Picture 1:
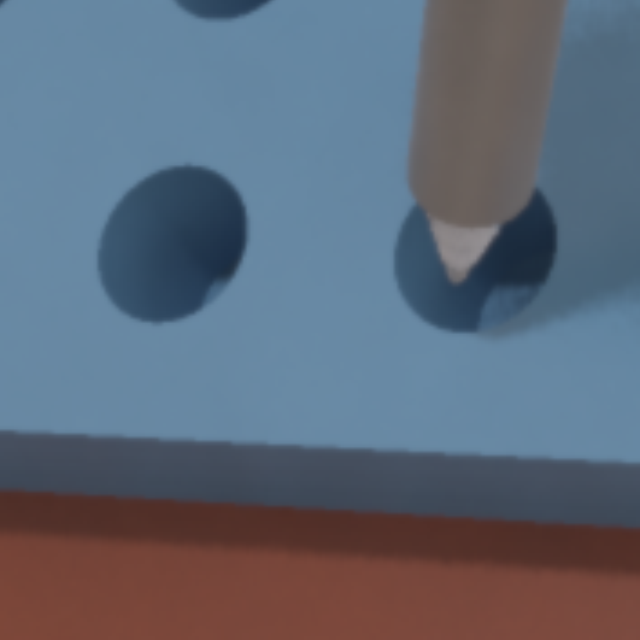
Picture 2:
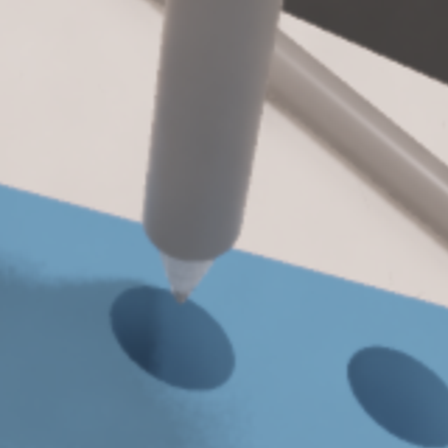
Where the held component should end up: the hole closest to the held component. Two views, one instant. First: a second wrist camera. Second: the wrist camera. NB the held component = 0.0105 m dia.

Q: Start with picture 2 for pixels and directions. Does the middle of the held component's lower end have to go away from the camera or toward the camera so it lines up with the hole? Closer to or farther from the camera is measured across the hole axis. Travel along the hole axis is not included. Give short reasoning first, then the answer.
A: Picture 2: leading end at x=180, y=299, hole at x=173, y=337
Picture 1: leading end at x=456, y=277, hole at x=474, y=248
Let g be the gap along the axis, d the offset away from picture 2's camera, and s the offset to the right in picture 2
s ≈ -1.6 mm
In picture 2 it looks 3.9 mm out along the axis: 0.8 g + 0.6 d = 3.9
In picture 1 it looks 2.9 mm across the axis (down is positive): 0.99 d + 0.16 s = 2.9
Solving: g = 2.5 mm, d = 3.2 mm
Answer: toward
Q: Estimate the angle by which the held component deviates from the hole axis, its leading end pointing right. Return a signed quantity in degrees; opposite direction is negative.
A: 12
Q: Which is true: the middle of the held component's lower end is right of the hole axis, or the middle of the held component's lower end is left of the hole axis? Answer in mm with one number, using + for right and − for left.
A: -1.6
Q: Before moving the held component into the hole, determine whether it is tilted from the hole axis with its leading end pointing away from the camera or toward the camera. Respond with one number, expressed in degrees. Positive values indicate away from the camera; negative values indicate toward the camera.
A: 25
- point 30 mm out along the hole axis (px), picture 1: x=337, y=115
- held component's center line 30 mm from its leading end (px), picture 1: x=485, y=71
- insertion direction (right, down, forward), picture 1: [0.34, 0.45, 0.82]
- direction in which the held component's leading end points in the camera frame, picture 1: [-0.09, 0.64, 0.77]
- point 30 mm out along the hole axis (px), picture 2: x=301, y=137
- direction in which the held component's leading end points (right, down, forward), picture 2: [-0.09, 0.64, 0.77]
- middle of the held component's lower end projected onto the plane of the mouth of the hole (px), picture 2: x=170, y=314
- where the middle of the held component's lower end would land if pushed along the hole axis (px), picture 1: x=466, y=287
